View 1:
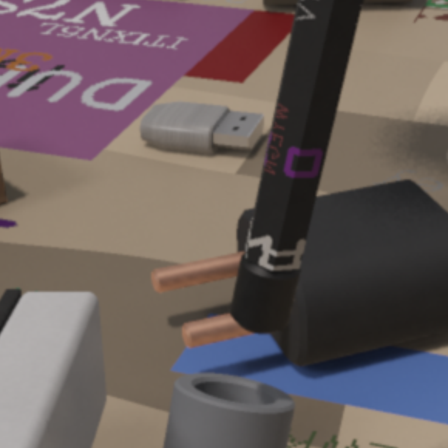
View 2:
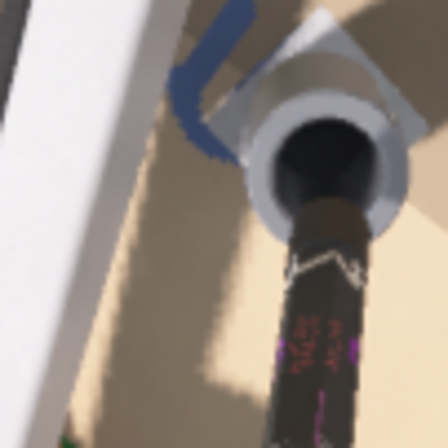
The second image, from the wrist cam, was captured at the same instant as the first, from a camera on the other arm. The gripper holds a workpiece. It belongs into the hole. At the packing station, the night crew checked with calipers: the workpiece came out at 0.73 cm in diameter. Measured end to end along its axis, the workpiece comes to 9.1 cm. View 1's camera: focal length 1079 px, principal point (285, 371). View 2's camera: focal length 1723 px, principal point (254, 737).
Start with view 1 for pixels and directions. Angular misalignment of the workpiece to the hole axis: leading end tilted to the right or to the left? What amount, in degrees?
left, 2°
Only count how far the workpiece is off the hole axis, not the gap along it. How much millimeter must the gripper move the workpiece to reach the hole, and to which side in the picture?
1.1 mm to the left
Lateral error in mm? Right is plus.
1.1 mm
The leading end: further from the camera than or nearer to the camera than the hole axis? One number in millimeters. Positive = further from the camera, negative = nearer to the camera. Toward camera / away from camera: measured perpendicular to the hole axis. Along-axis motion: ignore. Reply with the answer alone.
-2.8
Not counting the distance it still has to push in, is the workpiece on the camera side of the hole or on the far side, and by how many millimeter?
On the camera side, 2.8 mm.
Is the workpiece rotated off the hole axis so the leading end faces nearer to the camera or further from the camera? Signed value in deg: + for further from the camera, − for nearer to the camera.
18
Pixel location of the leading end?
(257, 323)
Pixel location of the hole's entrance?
(235, 390)
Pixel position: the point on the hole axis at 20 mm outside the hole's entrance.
(265, 235)
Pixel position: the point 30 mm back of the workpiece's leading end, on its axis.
(311, 85)
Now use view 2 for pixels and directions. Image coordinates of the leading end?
(331, 229)
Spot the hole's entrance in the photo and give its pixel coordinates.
(328, 175)
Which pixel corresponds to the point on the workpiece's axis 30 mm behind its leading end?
(310, 419)
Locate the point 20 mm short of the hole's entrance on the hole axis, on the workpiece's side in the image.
(337, 218)
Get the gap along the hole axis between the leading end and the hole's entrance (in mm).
9.6 mm
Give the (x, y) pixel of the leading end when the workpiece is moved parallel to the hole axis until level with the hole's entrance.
(327, 208)
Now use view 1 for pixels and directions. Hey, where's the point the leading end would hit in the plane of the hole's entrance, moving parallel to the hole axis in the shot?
(243, 397)
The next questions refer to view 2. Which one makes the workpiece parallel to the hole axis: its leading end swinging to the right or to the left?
left
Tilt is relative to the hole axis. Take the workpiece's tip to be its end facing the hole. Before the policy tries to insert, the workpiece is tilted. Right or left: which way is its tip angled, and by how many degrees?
Right, 5 degrees
